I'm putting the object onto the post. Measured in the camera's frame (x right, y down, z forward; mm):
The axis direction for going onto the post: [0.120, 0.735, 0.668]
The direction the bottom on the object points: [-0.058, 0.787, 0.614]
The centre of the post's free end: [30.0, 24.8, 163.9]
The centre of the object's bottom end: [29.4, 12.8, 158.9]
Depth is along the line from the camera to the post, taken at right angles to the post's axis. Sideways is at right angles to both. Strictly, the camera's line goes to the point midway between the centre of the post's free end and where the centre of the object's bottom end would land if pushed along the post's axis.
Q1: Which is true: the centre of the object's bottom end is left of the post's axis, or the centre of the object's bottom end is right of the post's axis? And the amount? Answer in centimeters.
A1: 0.02 cm right

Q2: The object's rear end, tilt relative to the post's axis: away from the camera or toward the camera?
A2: Away

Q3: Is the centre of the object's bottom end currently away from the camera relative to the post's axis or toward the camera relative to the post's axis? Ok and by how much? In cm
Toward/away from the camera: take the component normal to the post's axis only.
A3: 0.44 cm away

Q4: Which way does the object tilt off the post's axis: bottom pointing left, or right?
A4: Left
